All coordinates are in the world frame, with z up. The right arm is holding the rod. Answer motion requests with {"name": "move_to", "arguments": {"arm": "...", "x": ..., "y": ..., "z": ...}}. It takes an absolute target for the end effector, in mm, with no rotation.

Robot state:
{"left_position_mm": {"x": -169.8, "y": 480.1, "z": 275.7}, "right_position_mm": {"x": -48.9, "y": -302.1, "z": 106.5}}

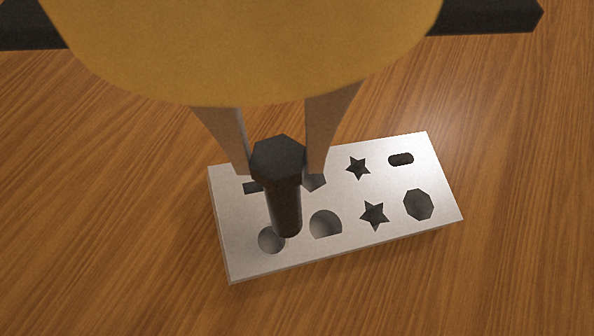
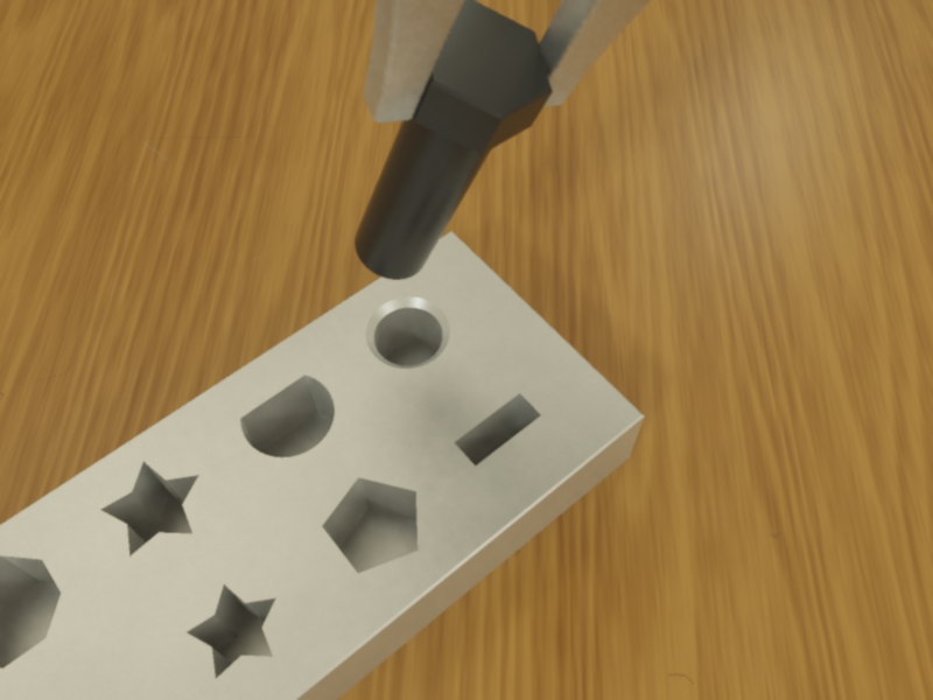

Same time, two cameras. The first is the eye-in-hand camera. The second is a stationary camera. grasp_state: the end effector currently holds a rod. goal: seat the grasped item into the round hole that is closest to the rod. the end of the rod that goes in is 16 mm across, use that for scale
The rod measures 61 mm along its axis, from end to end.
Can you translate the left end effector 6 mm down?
{"name": "move_to", "arguments": {"arm": "left", "x": -169.8, "y": 480.1, "z": 269.7}}
